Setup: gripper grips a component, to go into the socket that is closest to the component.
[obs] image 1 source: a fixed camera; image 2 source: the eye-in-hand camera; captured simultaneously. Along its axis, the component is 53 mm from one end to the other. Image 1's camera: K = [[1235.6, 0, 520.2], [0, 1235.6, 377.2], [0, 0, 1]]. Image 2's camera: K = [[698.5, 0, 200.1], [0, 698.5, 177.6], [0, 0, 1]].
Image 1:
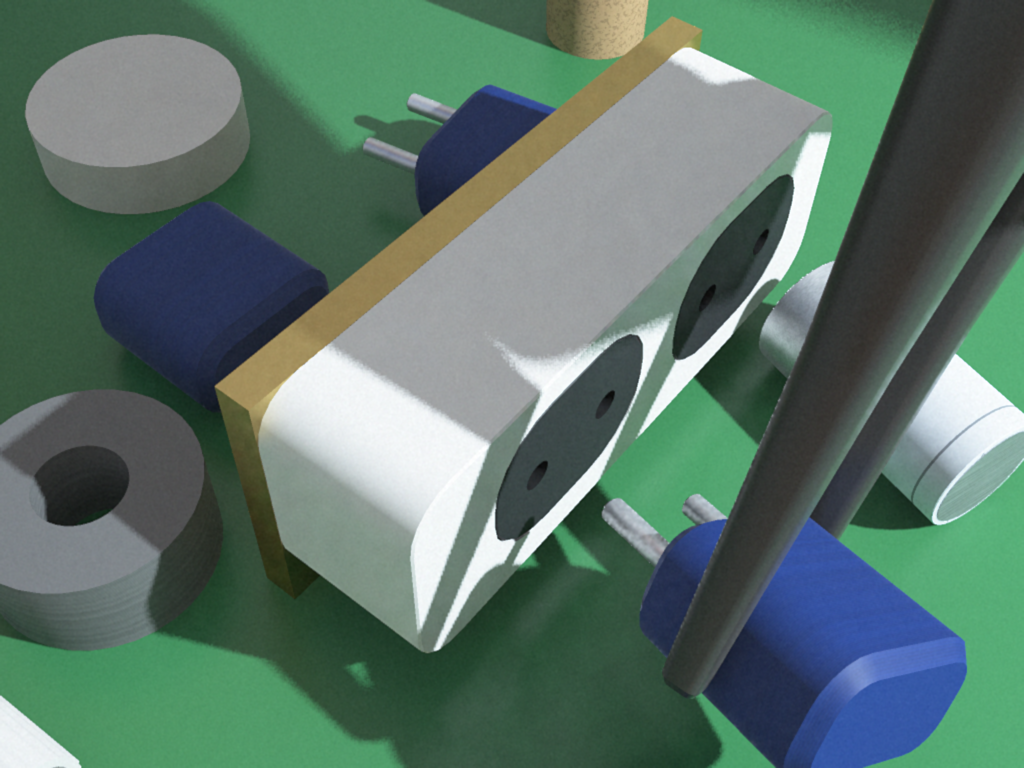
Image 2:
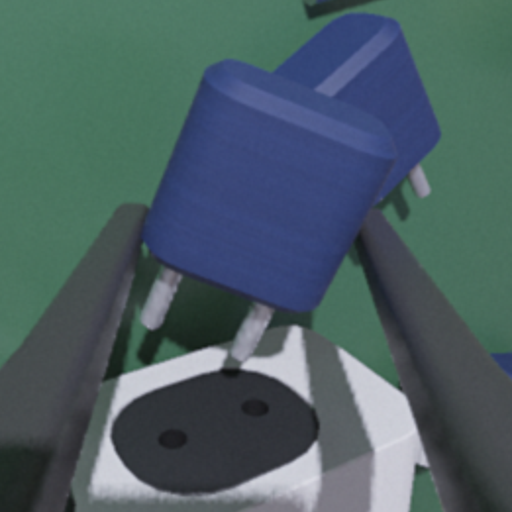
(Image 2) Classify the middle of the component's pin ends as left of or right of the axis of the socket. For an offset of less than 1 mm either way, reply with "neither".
left
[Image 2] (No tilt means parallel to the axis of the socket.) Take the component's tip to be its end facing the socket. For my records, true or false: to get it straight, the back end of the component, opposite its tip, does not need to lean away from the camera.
False
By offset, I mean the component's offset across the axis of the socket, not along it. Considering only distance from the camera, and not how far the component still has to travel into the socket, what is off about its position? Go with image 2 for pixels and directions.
It is too far from the camera
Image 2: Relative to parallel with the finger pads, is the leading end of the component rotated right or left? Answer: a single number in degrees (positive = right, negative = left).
-21
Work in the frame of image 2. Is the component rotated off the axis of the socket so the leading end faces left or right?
left
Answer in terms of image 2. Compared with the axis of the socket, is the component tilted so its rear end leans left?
no
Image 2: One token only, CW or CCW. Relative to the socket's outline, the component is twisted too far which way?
CW
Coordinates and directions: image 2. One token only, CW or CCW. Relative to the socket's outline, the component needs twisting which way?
CCW
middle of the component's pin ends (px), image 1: (651, 505)
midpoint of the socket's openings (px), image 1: (572, 439)
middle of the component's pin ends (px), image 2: (194, 339)
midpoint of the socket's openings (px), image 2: (215, 422)
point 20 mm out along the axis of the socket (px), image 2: (216, 335)
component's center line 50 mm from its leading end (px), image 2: (298, 113)
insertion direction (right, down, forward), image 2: [0.00, 0.94, 0.33]
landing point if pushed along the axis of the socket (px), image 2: (194, 407)
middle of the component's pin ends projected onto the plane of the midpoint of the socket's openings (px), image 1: (574, 456)
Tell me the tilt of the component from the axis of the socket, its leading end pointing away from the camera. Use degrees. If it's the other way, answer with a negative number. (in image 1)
20
